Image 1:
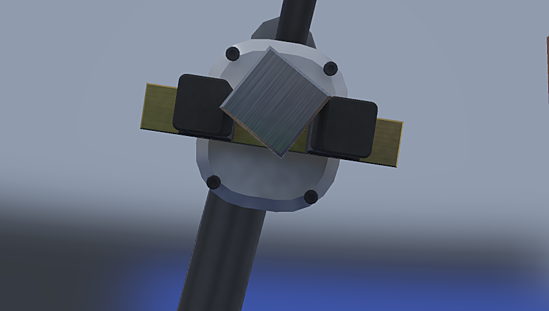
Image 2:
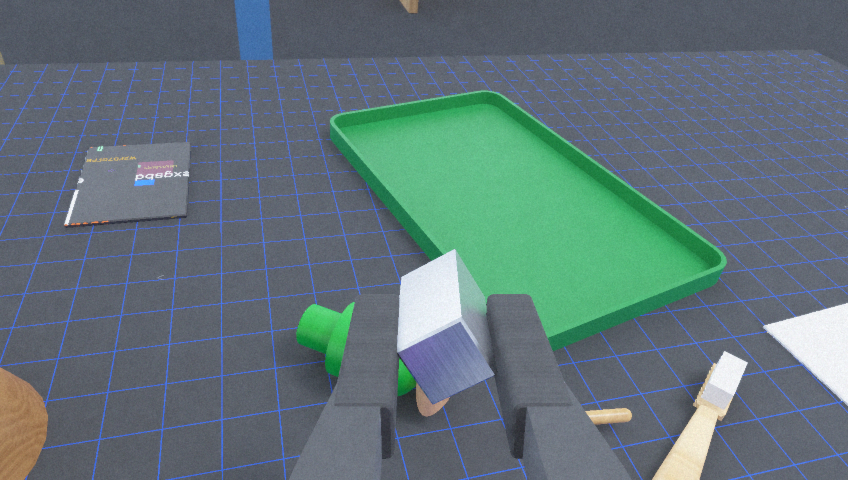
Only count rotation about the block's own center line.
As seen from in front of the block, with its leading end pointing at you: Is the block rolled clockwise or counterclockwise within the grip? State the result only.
clockwise

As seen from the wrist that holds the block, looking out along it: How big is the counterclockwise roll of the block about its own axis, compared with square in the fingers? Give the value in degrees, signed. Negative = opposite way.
31

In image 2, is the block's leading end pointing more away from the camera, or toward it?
away

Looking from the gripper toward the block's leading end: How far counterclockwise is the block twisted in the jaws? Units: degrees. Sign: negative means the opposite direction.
31

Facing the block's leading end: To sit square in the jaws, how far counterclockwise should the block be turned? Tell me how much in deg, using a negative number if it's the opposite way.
31
